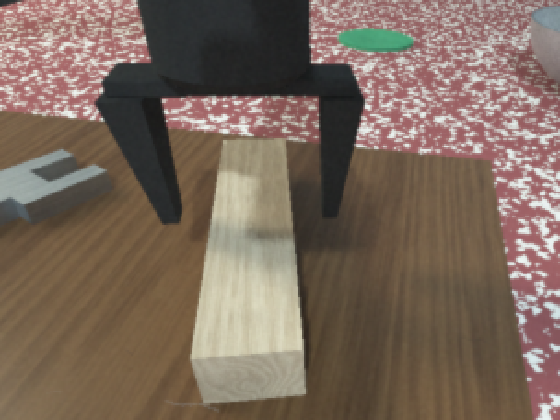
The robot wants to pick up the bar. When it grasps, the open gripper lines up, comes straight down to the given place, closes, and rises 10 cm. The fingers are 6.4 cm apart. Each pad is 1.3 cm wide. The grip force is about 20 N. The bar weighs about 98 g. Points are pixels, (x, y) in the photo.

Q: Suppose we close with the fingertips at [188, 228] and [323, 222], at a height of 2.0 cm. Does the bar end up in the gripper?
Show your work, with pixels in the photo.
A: Way in: clear.
The fingers overlap it by 0.5 cm from their tips.
Width at the pads: 3.6 cm
Once gripped, the pads press on it head-on.
Weight: about 98 g
Center of mass: [254, 237], 0.1 cm horizontally from the middle of where it's gripped
The pads can hold that.
Answer: Yes
